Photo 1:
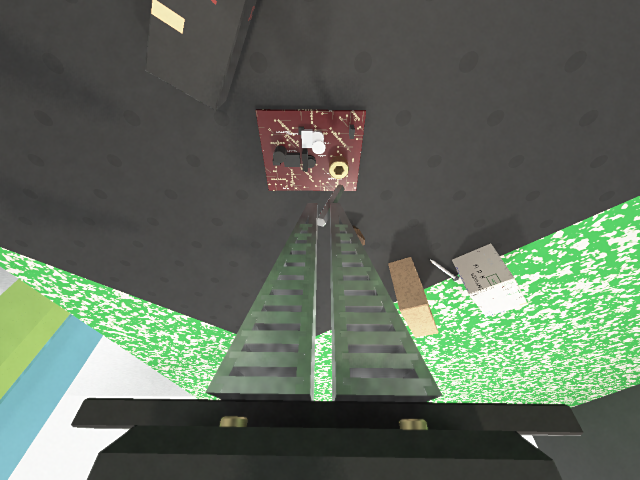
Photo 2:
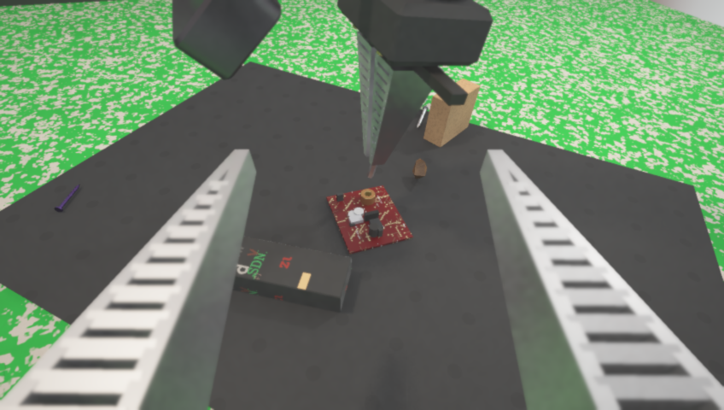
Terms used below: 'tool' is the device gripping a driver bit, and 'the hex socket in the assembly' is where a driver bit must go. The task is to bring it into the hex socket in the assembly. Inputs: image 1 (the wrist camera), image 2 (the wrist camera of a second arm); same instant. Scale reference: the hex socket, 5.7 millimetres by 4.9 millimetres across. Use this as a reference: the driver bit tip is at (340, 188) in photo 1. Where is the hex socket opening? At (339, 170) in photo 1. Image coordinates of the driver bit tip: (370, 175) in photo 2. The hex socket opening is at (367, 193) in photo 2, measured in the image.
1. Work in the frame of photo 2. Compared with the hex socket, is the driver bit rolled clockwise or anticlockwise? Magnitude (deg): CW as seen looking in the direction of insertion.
Can't tell exactly from this view: somewhere between 13 degrees clockwise and 16 degrees anticlockwise. I'd look again from closer, or from another side.
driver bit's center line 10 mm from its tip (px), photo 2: (372, 168)
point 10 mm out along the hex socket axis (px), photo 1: (339, 179)
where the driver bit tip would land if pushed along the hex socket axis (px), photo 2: (368, 193)

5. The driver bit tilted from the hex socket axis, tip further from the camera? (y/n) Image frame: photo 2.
yes

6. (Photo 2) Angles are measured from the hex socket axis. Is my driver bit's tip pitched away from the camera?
Yes.
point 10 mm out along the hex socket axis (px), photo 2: (368, 183)
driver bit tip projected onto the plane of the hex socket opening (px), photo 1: (339, 170)

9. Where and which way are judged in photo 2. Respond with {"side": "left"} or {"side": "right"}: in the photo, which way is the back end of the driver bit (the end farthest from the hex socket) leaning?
{"side": "right"}

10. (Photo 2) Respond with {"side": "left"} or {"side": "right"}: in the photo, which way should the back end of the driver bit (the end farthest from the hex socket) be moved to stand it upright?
{"side": "left"}
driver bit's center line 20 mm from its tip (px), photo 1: (328, 209)
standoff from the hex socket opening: 18 mm
